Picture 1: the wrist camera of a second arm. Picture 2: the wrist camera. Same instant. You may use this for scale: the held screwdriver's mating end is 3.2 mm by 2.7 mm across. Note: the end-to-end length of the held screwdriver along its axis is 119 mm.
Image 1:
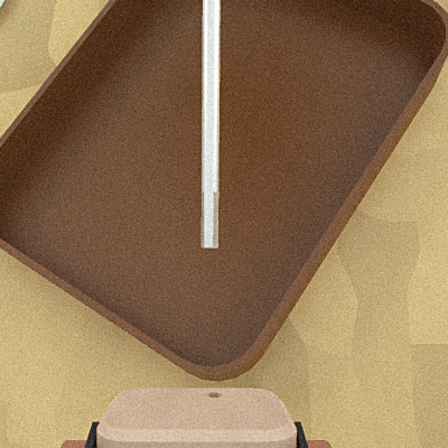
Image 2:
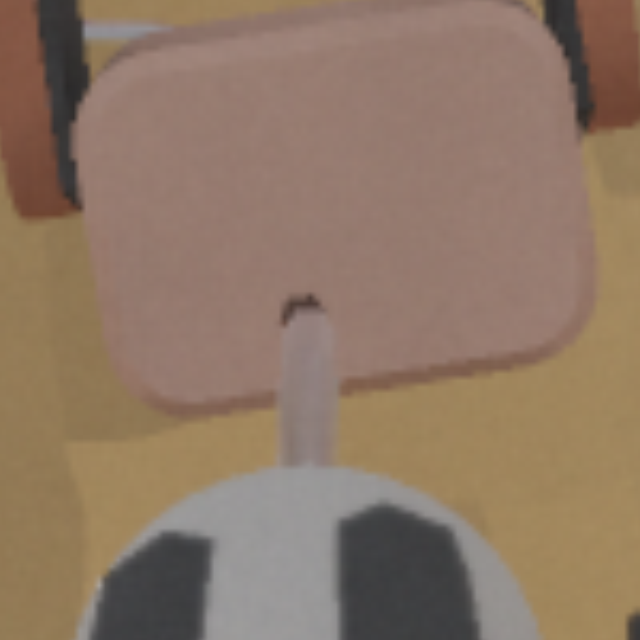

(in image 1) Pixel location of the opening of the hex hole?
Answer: (214, 395)
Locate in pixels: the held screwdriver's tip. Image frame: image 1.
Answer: (209, 247)
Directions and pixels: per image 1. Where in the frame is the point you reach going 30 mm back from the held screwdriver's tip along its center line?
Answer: (210, 77)
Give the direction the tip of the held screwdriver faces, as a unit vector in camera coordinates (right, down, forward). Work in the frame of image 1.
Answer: [-0.01, 1.00, 0.10]
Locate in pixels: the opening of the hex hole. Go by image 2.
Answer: (303, 318)
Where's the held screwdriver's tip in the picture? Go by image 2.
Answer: (309, 333)
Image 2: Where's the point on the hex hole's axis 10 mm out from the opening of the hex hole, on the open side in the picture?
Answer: (302, 349)
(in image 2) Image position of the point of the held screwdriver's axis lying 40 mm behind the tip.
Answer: (308, 539)
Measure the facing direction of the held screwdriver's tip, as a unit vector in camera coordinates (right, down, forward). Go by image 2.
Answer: [-0.03, -0.09, 1.00]
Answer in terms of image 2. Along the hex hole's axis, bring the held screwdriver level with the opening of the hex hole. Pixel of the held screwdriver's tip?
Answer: (311, 243)
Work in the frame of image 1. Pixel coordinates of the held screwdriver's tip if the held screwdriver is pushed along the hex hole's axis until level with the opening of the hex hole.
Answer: (208, 403)
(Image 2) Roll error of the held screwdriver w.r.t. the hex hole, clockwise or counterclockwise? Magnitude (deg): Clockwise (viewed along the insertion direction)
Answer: Hard to tell from this view: probably between 25.0° clockwise and 8.0° counterclockwise. I'd look again from closer, or from another side.
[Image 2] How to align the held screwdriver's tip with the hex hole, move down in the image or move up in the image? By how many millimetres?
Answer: down, 5.1 mm
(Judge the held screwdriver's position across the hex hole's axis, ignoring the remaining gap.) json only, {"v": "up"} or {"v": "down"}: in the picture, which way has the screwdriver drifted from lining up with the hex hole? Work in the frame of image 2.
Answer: {"v": "up"}
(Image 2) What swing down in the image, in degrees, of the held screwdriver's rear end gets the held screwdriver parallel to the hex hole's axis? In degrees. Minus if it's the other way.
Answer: -1.3
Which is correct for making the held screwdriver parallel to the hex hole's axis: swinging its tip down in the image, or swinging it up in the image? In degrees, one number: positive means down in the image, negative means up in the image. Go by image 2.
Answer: 1.3
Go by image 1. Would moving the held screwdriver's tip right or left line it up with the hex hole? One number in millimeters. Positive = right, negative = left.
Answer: 1.2
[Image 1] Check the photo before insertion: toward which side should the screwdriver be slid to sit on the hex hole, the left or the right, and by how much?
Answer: The right, 1.2 mm
